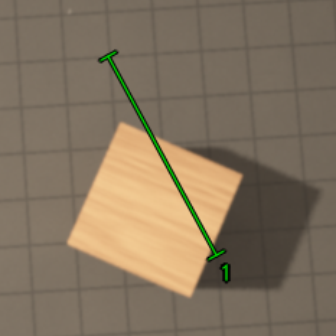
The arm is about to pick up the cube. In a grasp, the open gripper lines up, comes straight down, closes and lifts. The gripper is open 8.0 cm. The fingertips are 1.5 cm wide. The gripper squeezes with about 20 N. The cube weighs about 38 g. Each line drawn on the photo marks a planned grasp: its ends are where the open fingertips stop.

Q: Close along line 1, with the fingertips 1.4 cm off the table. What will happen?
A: It slips out as the fingers close.
